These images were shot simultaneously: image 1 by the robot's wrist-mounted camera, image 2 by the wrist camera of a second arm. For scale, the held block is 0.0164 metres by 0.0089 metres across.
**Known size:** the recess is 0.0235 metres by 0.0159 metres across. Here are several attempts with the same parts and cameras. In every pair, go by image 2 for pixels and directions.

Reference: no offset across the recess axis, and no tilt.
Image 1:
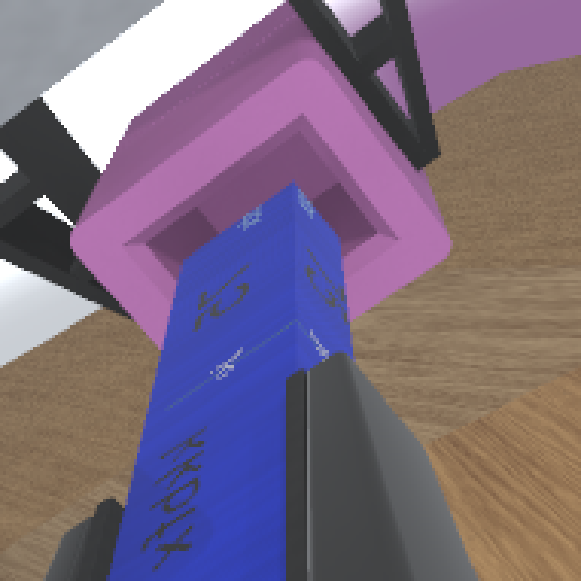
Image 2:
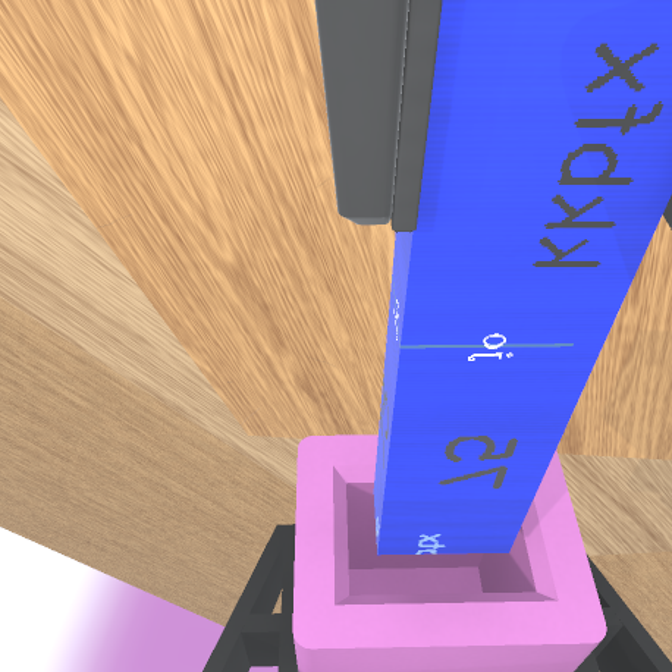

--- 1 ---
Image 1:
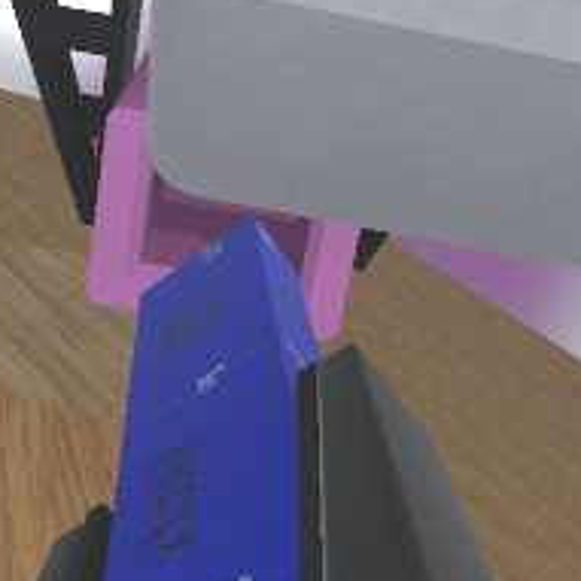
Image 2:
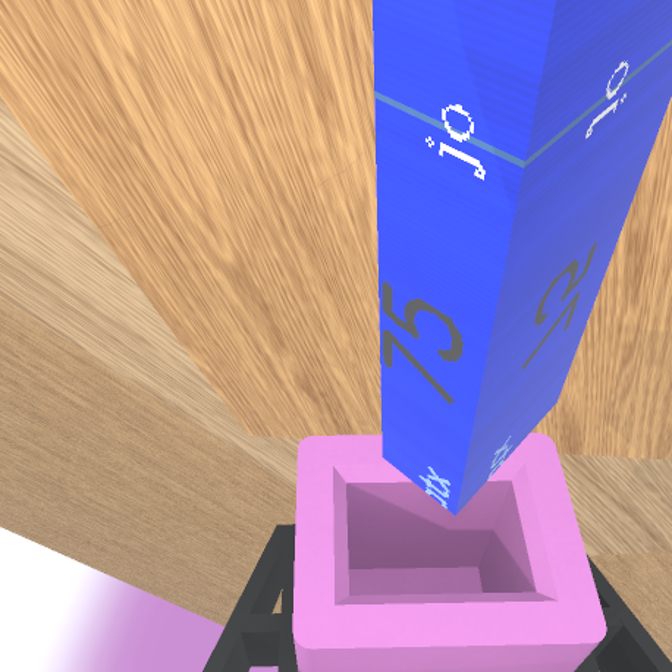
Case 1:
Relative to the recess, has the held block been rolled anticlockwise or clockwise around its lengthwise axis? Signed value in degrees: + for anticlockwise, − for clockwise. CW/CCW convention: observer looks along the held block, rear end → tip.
45

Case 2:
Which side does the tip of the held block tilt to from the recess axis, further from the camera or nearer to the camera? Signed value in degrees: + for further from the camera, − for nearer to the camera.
6

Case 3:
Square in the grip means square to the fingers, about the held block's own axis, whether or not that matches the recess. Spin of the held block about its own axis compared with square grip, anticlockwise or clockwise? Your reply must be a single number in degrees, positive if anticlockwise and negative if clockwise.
-2
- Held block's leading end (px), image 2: [471, 429]

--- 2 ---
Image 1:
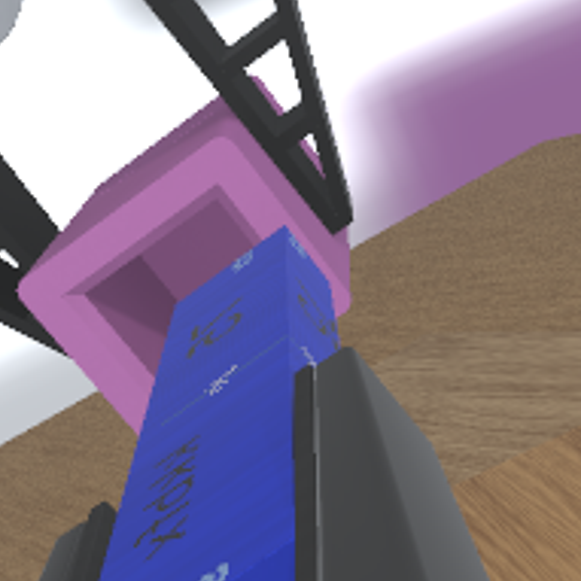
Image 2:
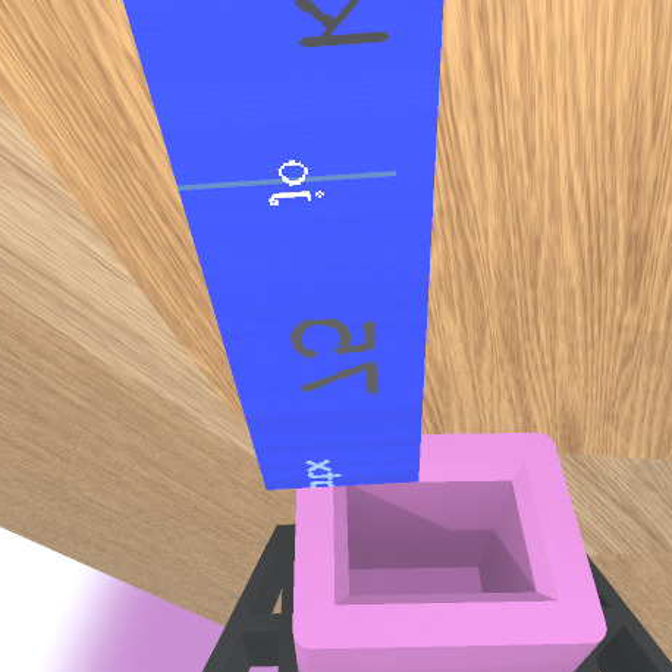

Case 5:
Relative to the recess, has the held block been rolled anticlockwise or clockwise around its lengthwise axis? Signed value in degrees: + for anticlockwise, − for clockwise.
0

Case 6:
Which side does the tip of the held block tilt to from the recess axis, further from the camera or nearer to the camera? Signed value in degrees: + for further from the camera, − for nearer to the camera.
1

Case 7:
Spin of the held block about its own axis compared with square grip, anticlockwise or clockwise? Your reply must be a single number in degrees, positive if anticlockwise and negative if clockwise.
0
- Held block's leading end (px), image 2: [341, 451]

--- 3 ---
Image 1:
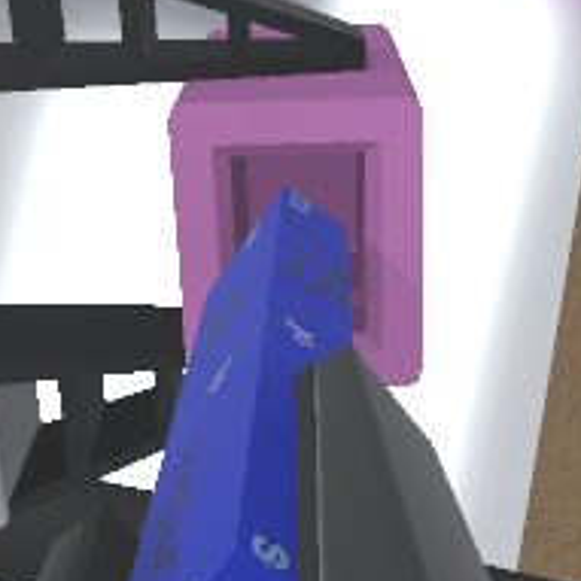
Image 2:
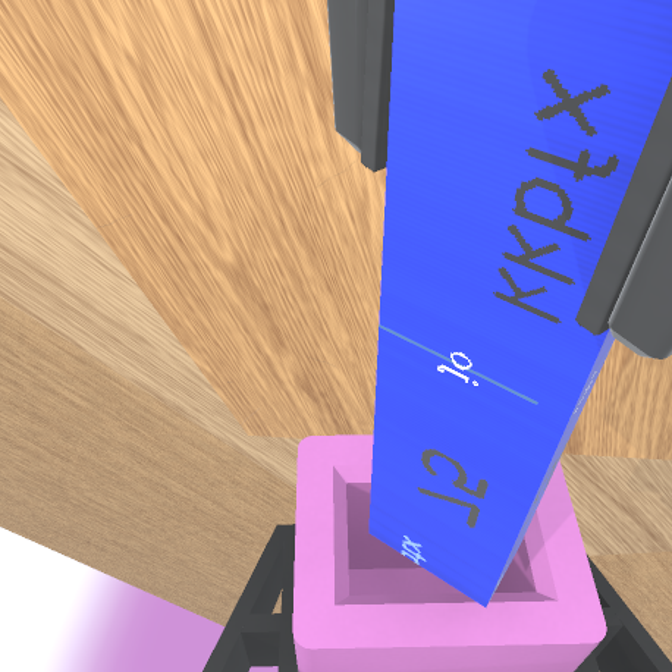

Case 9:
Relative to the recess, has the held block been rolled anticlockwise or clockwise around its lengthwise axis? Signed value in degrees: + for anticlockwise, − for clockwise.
-36

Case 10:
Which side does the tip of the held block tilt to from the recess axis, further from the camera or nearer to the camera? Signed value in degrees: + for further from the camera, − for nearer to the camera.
1

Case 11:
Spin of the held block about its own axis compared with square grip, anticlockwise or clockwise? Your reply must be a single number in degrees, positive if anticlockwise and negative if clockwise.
19
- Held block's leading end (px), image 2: [442, 540]

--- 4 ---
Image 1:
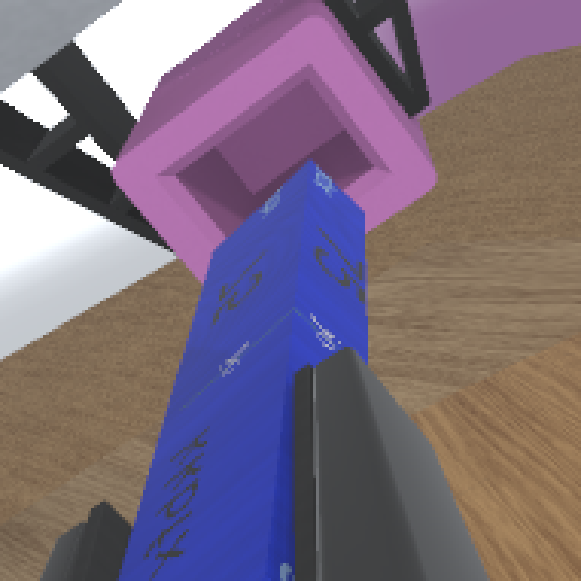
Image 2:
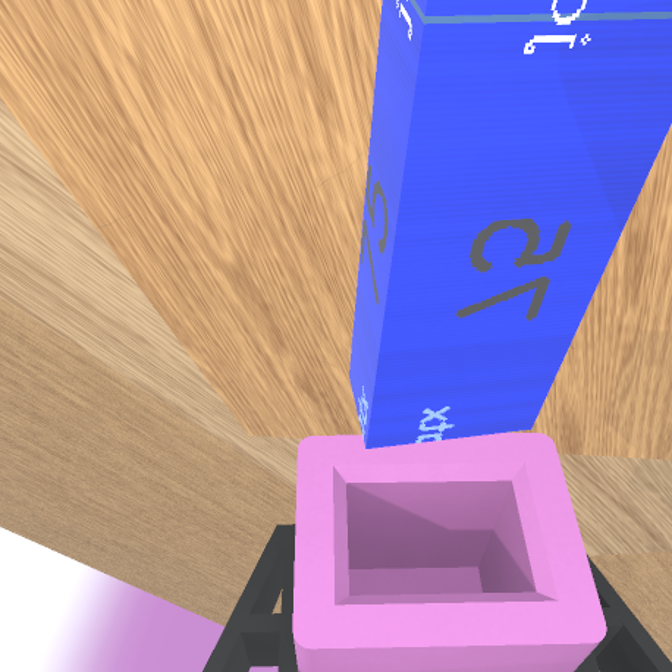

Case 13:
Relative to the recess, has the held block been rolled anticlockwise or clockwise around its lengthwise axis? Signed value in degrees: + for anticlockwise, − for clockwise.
9

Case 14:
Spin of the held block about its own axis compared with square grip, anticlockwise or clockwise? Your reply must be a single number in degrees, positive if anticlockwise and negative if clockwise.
9
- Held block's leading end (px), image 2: [437, 402]

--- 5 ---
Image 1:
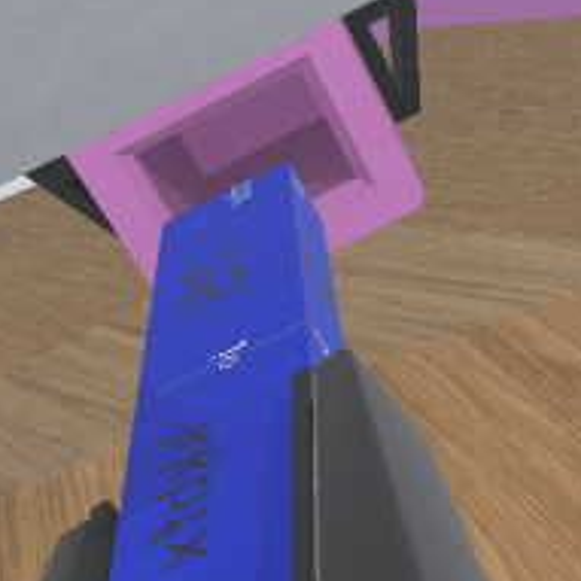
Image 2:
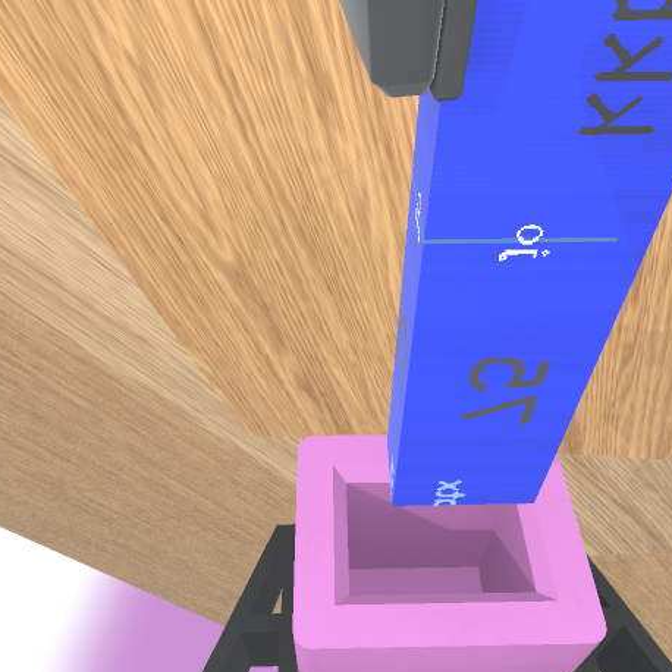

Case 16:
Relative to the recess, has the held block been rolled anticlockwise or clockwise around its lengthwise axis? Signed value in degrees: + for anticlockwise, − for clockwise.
0

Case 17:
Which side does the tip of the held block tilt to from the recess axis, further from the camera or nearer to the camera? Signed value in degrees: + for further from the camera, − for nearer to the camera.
0

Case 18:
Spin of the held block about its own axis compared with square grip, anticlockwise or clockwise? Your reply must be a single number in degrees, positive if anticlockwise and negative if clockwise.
-9
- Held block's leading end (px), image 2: [457, 471]
